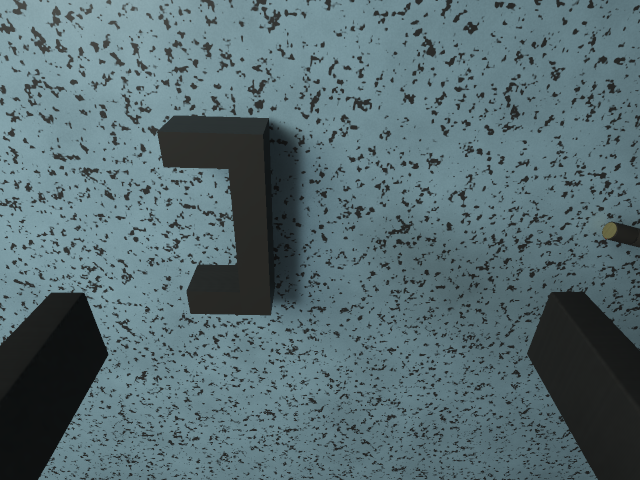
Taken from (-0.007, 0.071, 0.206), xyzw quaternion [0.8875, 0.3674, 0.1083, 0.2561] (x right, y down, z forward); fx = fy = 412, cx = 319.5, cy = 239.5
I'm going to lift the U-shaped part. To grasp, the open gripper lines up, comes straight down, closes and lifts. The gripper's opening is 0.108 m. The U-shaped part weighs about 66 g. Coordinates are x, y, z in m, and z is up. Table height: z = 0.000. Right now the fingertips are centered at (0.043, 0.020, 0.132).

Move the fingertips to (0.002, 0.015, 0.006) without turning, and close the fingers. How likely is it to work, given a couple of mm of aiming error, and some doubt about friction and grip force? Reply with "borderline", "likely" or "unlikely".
unlikely

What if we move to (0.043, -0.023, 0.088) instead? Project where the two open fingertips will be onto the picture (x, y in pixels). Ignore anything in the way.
(91, 303) and (381, 302)

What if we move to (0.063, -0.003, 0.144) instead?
(100, 445) and (517, 444)

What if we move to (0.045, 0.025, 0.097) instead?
(158, 242) and (502, 241)

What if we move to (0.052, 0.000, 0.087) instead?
(148, 280) and (446, 280)
